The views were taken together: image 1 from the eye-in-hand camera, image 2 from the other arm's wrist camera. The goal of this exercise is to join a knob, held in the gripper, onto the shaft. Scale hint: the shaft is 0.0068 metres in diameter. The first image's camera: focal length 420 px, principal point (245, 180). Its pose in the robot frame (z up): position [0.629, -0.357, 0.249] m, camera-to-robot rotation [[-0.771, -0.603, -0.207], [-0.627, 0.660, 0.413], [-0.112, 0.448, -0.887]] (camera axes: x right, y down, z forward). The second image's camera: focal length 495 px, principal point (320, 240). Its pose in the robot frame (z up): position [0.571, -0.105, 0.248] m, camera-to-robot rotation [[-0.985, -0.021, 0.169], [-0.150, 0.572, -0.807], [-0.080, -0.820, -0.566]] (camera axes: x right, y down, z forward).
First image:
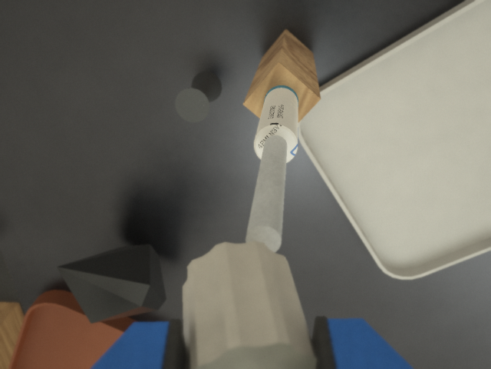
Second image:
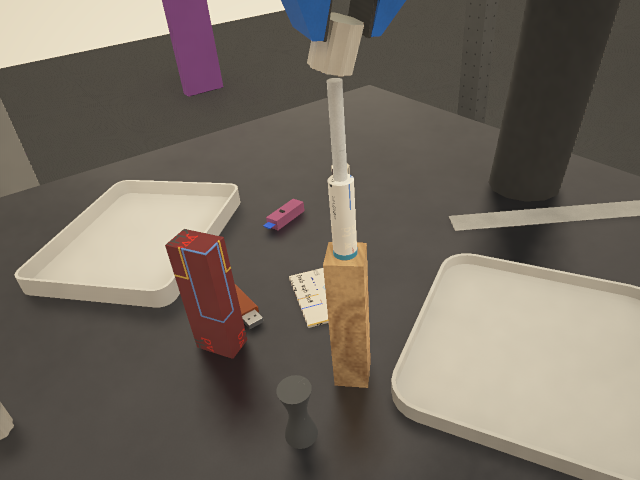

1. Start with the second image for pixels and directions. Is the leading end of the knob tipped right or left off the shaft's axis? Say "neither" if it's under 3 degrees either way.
left

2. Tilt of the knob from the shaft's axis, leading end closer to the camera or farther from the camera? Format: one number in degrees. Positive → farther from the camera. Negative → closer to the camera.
0

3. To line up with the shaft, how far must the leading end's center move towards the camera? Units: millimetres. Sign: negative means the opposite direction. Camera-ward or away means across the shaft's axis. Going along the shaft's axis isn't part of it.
-5.7

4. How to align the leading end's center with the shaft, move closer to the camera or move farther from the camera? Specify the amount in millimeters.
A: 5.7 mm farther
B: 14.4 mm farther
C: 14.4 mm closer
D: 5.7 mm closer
A

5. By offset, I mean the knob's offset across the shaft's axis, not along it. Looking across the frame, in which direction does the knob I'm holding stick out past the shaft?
To the left.

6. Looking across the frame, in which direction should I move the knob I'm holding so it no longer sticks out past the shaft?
To the right.
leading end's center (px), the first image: (236, 279)
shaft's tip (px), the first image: (263, 240)
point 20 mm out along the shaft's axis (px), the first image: (253, 318)
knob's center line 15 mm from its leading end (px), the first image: (248, 353)
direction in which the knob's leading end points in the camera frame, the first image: [-0.14, -0.56, 0.81]
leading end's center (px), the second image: (329, 68)
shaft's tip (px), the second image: (334, 80)
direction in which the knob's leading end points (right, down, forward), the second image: [-0.21, 0.81, 0.55]
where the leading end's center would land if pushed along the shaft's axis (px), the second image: (330, 84)
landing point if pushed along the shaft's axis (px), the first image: (241, 256)

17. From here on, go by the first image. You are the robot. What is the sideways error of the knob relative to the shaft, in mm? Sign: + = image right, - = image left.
-3.7 mm

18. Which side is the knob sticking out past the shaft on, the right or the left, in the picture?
left
